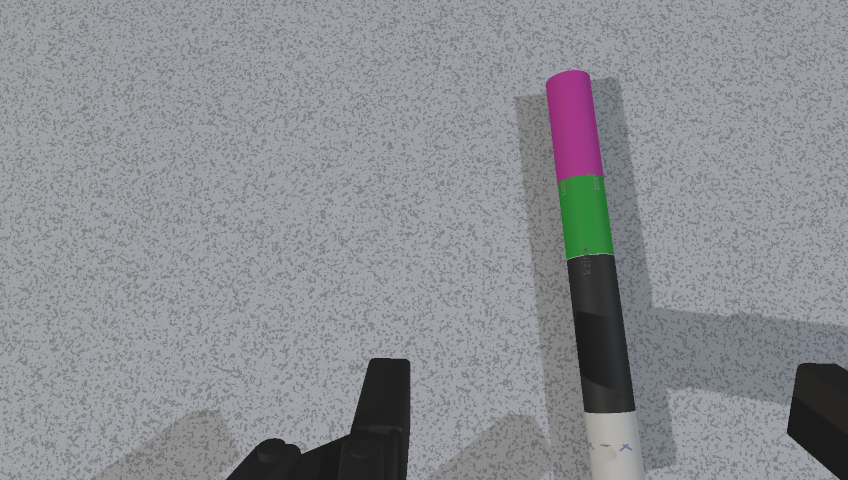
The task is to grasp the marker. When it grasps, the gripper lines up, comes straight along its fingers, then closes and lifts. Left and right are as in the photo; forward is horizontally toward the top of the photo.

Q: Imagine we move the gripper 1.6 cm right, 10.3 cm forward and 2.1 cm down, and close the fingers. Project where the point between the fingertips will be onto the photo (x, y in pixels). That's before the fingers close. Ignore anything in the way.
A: [606, 56]

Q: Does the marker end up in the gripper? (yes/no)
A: no

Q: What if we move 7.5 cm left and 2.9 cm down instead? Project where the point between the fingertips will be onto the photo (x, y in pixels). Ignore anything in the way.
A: [309, 391]

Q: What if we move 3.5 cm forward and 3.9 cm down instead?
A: [554, 275]

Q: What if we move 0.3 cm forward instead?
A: [598, 384]

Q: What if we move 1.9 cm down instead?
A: [577, 392]
